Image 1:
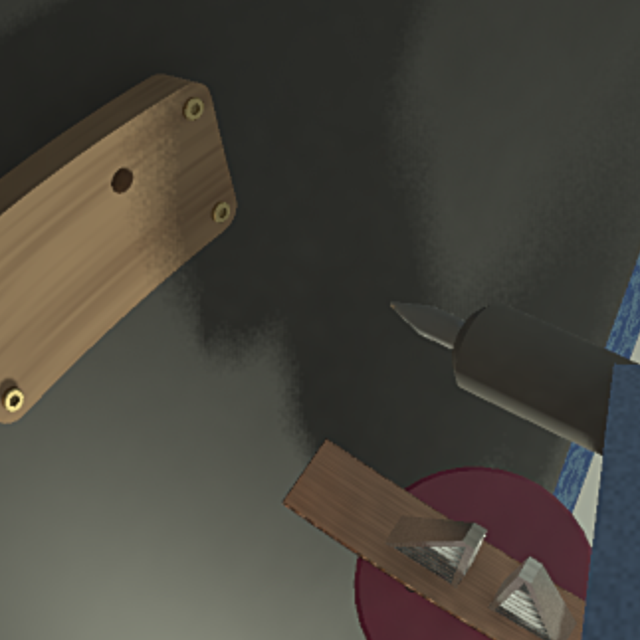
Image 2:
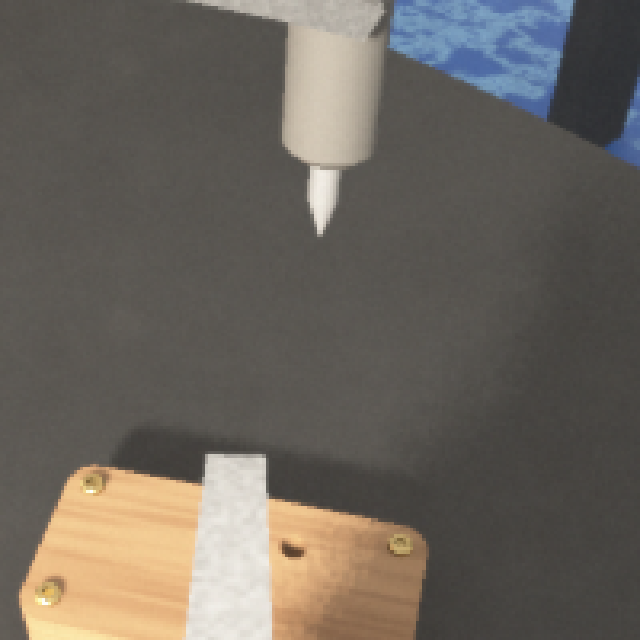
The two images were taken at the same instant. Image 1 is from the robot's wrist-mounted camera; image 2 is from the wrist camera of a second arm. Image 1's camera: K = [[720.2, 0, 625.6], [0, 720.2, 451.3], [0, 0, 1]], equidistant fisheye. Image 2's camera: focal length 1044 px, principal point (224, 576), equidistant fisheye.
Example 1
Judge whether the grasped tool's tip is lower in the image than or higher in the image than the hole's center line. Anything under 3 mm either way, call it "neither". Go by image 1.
neither
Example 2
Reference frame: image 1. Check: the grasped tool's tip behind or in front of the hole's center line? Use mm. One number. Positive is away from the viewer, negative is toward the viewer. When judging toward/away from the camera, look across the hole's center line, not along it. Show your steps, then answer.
Image 1: tip at (391, 303), hole at (122, 180)
Image 2: tip at (320, 233), hole at (293, 547)
Let g be the gap along the axis, d the offset away from image 1's camera, and s the offset downward in image 1
s ≈ 0.6 mm
In image 1 it looks 41.9 mm out along the axis: 0.58 g + 0.81 d = 41.9
In image 2 it looks 44.7 mm out along the axis: 0.6 g - 0.68 d - 0.42 s = 44.7
Solving: g = 73.7 mm, d = -1.1 mm
Answer: -1.1
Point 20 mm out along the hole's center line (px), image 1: (177, 204)
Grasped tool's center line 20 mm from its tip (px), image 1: (508, 357)
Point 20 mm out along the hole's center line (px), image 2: (301, 480)
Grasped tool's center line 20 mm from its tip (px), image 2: (331, 113)
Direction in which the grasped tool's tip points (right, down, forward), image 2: [-0.02, 0.57, 0.82]
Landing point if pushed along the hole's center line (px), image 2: (287, 543)
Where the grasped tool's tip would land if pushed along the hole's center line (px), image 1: (117, 181)
